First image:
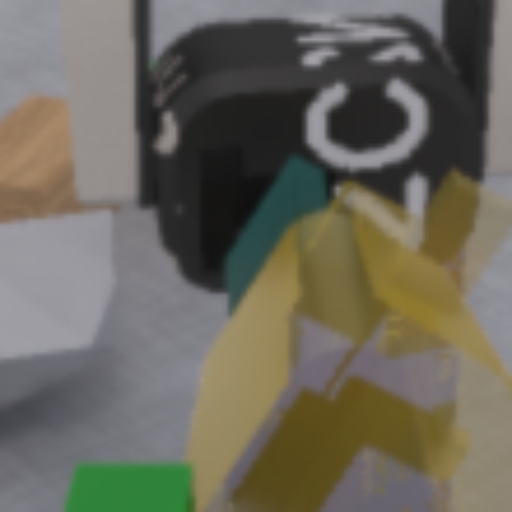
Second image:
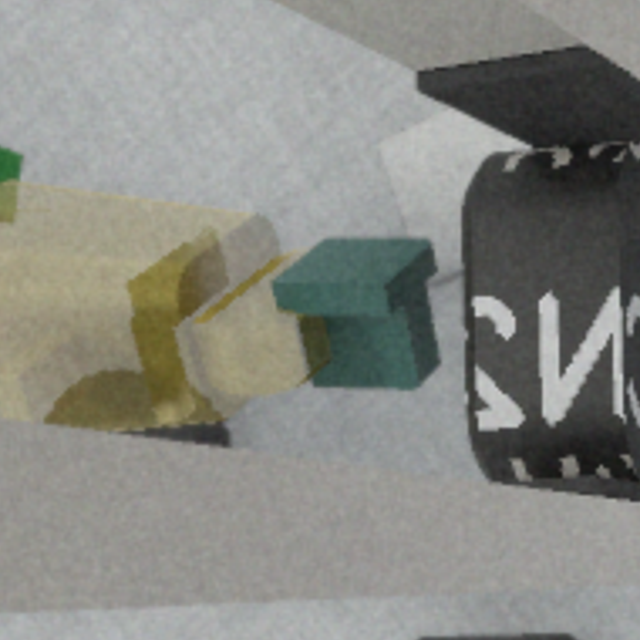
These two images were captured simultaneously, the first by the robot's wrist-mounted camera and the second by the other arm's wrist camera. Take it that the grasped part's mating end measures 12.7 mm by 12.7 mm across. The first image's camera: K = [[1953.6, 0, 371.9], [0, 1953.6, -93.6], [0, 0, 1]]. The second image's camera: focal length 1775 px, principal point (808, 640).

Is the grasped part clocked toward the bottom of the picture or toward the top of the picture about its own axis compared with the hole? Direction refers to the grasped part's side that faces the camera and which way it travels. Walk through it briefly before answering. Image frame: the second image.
Across its tip, its midline runs from (408, 263) to (430, 375)
Matched to the hole, that would run from (423, 260) to (417, 380)
So it's rolled about 32° toward the bottom of the picture
=> Down

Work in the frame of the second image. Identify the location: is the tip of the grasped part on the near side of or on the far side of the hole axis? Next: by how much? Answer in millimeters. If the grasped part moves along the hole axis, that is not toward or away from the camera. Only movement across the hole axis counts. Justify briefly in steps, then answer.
The second image: tip at (420, 320), hole at (513, 282)
The first image: tip at (314, 234), hole at (268, 207)
Let g be the gap along the axis, d the offset away from the second image's camera, and s the offset downward in the second image
s ≈ 3.1 mm
In the second image it looks 9.7 mm out along the axis: 0.93 g - 0.36 d = 9.7
In the first image it looks 3.8 mm out along the axis: 0.44 g + 0.81 d + 0.38 s = 3.8
Solving: g = 9.7 mm, d = -2.0 mm
=> 2.0 mm to the near side
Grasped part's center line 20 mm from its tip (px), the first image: (329, 335)
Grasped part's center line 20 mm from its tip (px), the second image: (240, 316)
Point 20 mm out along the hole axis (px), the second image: (330, 295)
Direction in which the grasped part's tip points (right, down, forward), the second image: [0.97, 0.06, -0.22]
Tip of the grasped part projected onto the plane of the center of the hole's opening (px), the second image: (509, 314)
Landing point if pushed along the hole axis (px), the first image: (300, 192)

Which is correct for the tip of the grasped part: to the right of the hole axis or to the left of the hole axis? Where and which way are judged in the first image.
Right
